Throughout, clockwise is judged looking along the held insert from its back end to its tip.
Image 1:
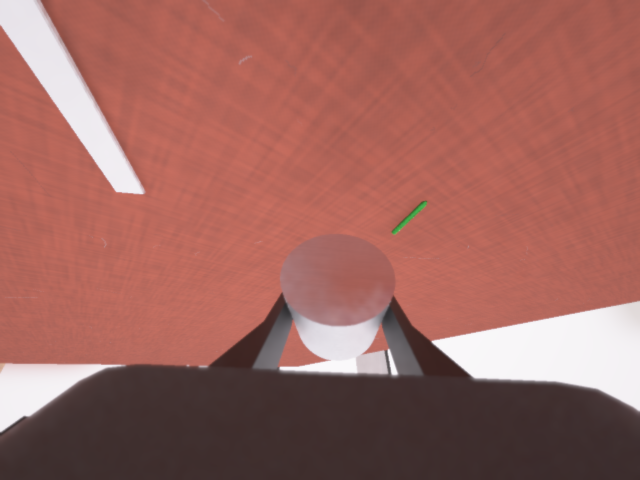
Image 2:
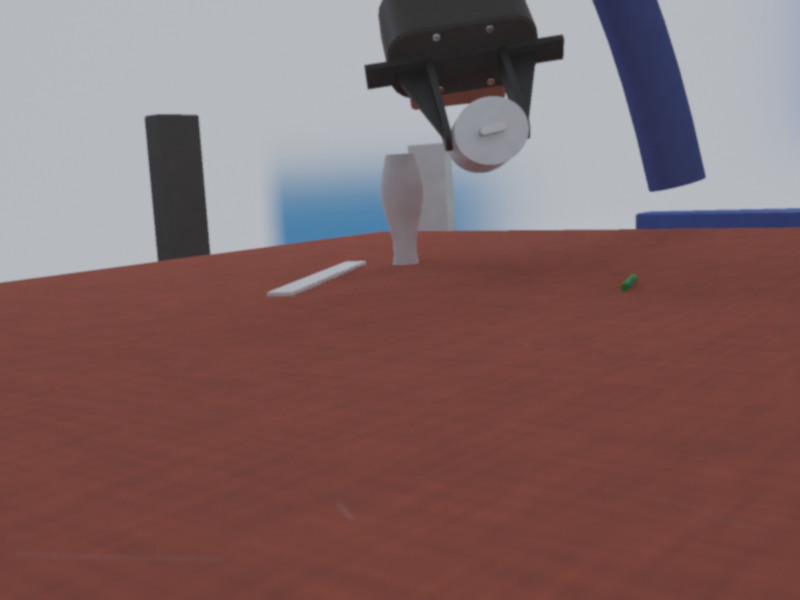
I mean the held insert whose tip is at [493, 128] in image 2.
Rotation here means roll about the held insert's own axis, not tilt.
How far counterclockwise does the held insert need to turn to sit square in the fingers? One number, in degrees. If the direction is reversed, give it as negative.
4.1
